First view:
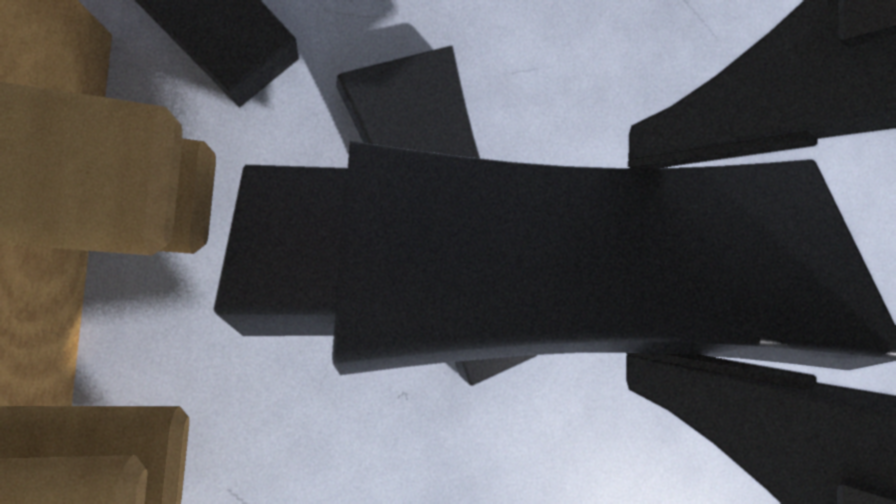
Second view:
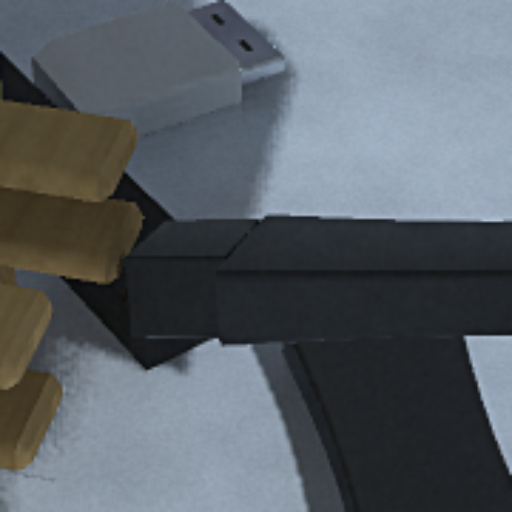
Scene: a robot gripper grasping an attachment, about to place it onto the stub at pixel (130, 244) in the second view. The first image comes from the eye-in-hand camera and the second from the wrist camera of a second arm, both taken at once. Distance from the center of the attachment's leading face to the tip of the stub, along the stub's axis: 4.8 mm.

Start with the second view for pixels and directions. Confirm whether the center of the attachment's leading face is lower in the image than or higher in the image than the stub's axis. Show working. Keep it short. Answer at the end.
Leading end at (148, 276), stub at (130, 244)
Gap along the axis ≈ 4.8 mm
Pushed straight on, it lands at (115, 271)
Its miss has a component of 28.7 px down in the image
Scale that way ≈ 7.14 px/mm
Offset = 28.7 / 7.14 = 4.0 mm
Answer: Lower

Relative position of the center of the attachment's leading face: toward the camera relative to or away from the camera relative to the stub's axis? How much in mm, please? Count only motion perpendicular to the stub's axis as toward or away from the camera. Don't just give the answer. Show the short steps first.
The second view: leading end at (148, 276), stub at (130, 244)
The first view: leading end at (242, 250), stub at (209, 198)
Let g be the gap along the axis, d the offset away from the second view's camera, and s the offset downward in the second view
s ≈ 4.0 mm
In the second view it looks 3.3 mm out along the axis: 0.97 g + 0.26 d = 3.3
In the first view it looks 6.5 mm across the axis (down is positive): -0.67 d + 0.74 s = 6.5
Solving: g = 4.8 mm, d = -5.3 mm
Answer: 5.3 mm toward

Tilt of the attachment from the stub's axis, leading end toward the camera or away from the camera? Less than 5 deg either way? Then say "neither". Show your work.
If it were straight, the attachment would be seen about 76° from end-on
It's seen about 73° from end-on
Its tail end leans 76 - 73 = 3° toward the camera, so its leading end points away from the camera
Answer: neither

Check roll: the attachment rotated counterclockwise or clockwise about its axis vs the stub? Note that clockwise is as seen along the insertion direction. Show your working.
Across its leading end, its midline runs from (145, 237) to (152, 315)
Matched to the stub, that would run from (140, 245) to (156, 307)
So it's rolled about 25° clockwise
Answer: Clockwise

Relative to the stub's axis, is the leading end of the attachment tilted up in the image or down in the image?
Down

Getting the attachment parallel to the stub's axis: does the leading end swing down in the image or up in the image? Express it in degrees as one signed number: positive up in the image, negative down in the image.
10

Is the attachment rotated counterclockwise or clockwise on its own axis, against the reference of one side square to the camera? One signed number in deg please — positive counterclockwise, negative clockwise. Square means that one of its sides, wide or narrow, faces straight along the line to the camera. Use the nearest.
16

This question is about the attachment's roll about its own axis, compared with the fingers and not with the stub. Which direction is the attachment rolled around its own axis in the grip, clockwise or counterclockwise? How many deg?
25 deg clockwise
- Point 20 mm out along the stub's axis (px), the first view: (359, 214)
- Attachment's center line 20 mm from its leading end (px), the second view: (290, 276)
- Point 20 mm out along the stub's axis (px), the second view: (266, 267)
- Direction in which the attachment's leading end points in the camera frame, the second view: [-0.97, -0.02, 0.25]
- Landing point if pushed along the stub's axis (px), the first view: (203, 247)
